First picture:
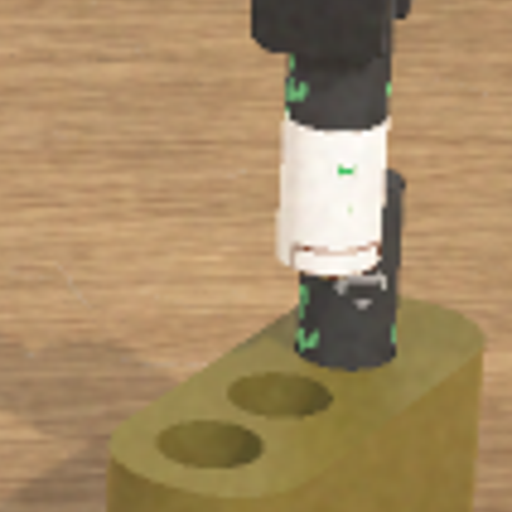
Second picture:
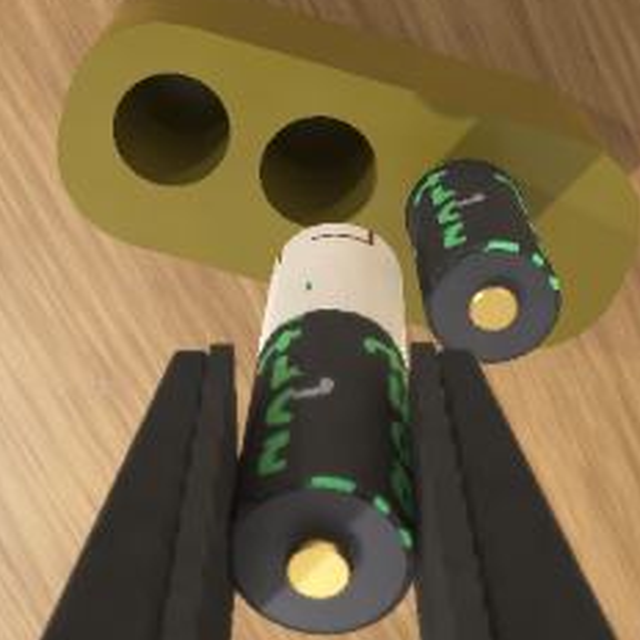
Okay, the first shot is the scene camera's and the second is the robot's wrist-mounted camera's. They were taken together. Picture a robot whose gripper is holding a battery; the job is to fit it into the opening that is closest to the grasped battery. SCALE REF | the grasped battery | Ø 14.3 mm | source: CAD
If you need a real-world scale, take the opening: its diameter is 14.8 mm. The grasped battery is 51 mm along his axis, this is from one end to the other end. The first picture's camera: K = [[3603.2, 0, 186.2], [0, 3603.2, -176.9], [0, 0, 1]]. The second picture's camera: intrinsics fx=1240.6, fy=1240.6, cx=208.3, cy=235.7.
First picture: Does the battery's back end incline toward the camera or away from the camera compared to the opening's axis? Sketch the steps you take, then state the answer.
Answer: Tip at (327,256)
20 mm back along its center line: (335,124)
If it were straight, that would be at (335,121)
The difference has a component of 2.4 px toward the camera
At about 2.59 px/mm, that's 2.4 / 2.59 = 0.9 mm
Its back end leans asin(0.9 / 20) = 3° that way, so its tip points away from the camera
Answer: Toward

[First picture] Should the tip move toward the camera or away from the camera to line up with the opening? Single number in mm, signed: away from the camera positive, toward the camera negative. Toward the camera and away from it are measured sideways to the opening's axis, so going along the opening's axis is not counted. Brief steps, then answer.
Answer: The first picture: tip at (327,256), opening at (279,395)
The second picture: tip at (337,280), opening at (318,173)
Let g be the gap along the axis, d the offset away from the first picture's camera, and s the offset to the right in the first picture
s ≈ 5.7 mm
In the first picture it looks 19.4 mm out along the axis: 0.91 g + 0.42 d = 19.4
In the second picture it looks 2.0 mm across the axis (right is positive): 0.98 d + 0.18 s = 2.0
Solving: g = 20.9 mm, d = 1.0 mm
Answer: -1.0
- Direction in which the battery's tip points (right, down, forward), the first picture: [-0.04, 0.95, 0.32]
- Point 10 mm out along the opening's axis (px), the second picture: (318,200)
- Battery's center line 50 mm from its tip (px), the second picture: (318,561)
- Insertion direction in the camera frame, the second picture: [0.08, -0.37, 0.92]
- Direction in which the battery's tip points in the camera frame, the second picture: [0.12, -0.38, 0.92]
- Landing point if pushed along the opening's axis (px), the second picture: (334,213)
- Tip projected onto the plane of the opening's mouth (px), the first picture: (320,394)

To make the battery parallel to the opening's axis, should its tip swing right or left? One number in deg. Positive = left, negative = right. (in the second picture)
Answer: 3
